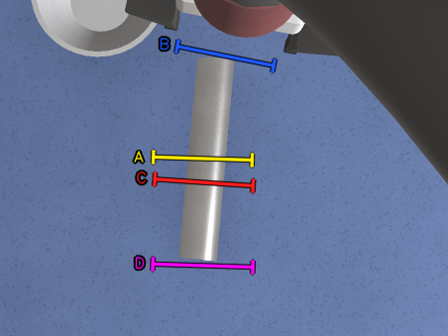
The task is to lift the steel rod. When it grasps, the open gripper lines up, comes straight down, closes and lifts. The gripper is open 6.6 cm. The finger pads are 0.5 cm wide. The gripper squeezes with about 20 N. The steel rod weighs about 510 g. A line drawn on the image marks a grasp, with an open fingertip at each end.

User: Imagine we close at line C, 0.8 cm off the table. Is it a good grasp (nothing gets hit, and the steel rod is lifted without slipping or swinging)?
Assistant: Yes
